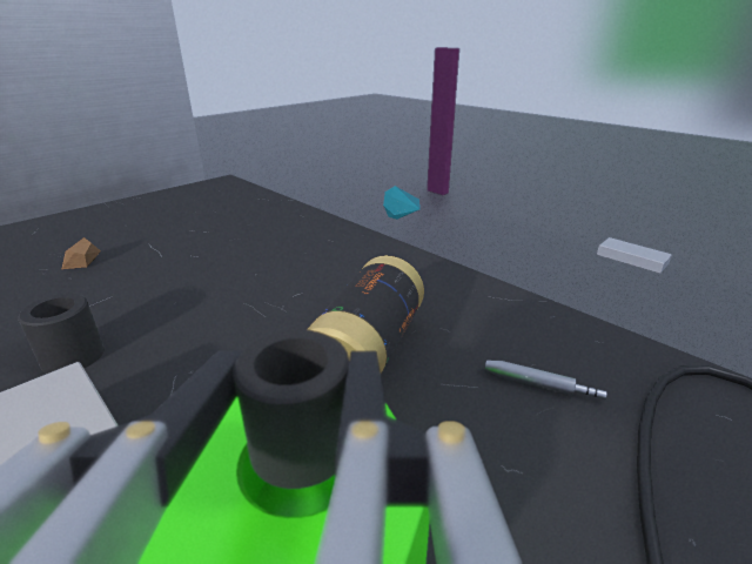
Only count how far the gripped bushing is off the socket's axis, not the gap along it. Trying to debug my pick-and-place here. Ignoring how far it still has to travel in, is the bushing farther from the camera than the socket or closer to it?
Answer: Farther
